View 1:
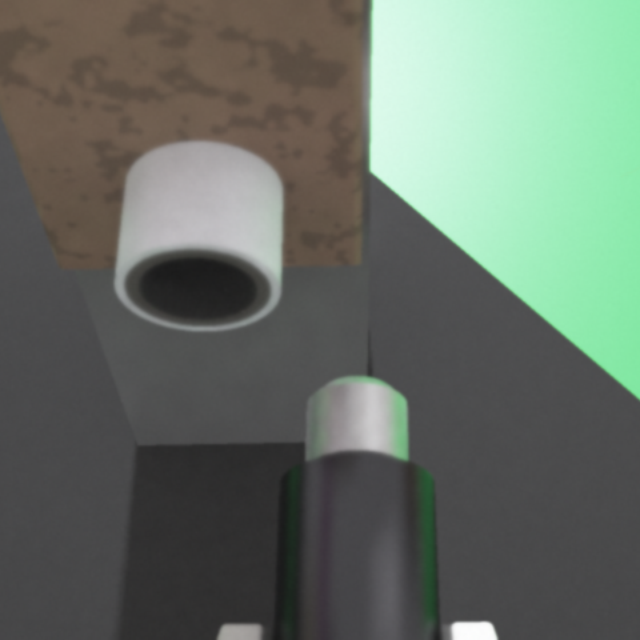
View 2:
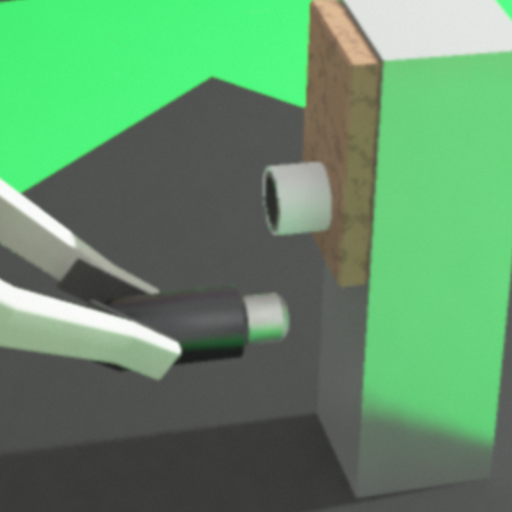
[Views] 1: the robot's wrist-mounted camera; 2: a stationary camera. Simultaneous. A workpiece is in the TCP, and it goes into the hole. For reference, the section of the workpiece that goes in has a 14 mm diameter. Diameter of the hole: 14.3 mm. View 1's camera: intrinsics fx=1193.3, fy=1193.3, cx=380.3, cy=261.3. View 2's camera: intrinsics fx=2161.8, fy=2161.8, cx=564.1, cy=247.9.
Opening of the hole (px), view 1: [198, 289]
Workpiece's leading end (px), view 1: [357, 392]
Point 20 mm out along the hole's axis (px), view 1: [188, 440]
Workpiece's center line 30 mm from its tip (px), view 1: [357, 603]
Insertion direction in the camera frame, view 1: [-0.03, -0.83, 0.55]
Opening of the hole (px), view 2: [271, 201]
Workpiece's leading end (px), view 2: [284, 316]
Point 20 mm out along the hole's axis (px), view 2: [203, 207]
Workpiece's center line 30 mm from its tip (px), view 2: [181, 327]
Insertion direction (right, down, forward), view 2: [0.93, -0.10, 0.35]
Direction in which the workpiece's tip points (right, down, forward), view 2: [0.94, -0.10, 0.34]
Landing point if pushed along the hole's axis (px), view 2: [285, 316]
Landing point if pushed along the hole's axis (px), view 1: [357, 391]

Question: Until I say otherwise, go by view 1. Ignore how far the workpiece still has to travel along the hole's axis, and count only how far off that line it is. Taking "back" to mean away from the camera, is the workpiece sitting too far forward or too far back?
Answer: too far back

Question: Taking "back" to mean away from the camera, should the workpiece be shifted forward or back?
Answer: forward

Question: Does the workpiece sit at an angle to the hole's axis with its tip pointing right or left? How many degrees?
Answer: Right, 1 degree

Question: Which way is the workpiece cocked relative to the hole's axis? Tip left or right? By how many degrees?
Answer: Right, 1 degree

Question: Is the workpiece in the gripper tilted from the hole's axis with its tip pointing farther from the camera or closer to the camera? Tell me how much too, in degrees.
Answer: 0 degrees

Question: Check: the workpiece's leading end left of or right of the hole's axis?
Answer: Right

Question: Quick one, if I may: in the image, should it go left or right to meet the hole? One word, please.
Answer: left

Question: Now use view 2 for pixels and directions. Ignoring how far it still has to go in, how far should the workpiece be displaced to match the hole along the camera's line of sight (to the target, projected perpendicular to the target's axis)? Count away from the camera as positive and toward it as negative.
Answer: +1 mm
